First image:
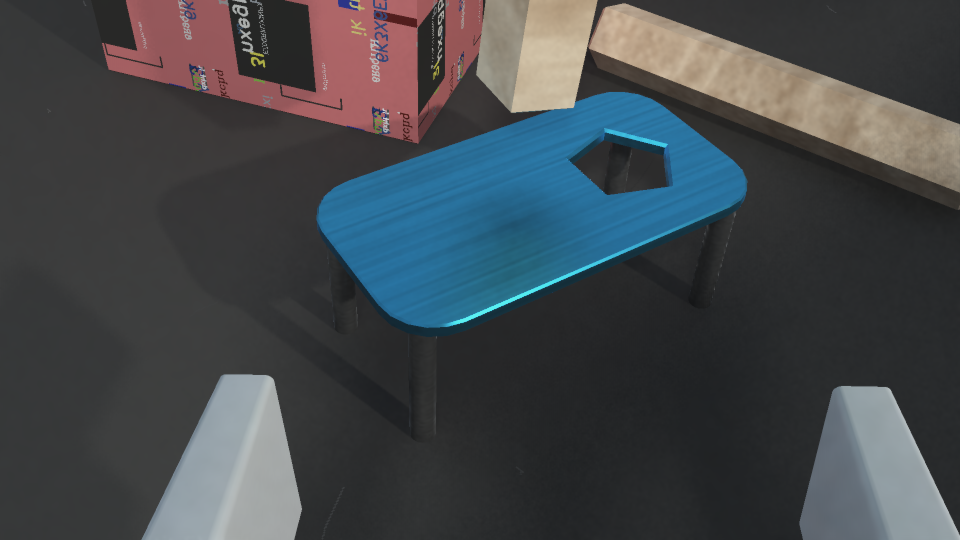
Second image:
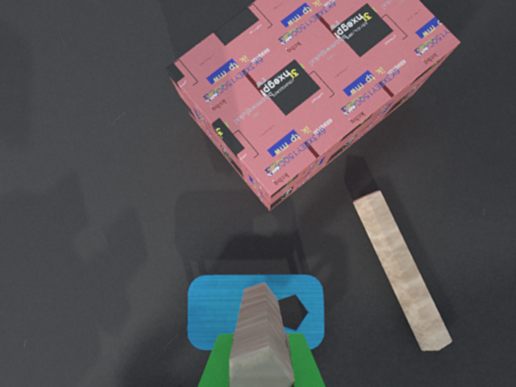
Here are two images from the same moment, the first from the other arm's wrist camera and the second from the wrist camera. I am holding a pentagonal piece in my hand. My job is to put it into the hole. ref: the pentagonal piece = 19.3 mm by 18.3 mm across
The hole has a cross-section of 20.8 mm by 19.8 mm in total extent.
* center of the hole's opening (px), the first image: (623, 161)
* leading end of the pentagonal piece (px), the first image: (529, 85)
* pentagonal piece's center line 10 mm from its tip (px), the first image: (537, 41)
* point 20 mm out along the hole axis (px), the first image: (637, 75)
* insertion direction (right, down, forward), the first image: [-0.03, 0.72, 0.69]
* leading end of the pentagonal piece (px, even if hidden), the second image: (259, 299)
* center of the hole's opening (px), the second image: (290, 312)
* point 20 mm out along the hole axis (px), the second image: (292, 317)
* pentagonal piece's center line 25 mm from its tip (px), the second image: (259, 311)
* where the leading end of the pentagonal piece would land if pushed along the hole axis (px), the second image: (259, 296)
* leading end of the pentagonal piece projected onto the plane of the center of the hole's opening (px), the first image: (523, 163)

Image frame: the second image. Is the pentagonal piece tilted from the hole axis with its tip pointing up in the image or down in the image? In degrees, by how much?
up, 6°

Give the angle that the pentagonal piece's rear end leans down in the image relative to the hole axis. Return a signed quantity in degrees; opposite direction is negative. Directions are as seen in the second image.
6

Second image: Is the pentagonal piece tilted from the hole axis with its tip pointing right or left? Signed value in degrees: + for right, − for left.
-1

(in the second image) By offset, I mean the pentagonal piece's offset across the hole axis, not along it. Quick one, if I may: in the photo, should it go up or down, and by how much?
Down, 9.3 mm

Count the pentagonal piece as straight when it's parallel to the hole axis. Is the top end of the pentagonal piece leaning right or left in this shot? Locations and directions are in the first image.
Right.

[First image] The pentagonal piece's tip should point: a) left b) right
b

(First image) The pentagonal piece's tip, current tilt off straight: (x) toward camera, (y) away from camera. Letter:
y

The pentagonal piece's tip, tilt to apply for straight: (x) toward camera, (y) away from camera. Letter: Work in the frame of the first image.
x
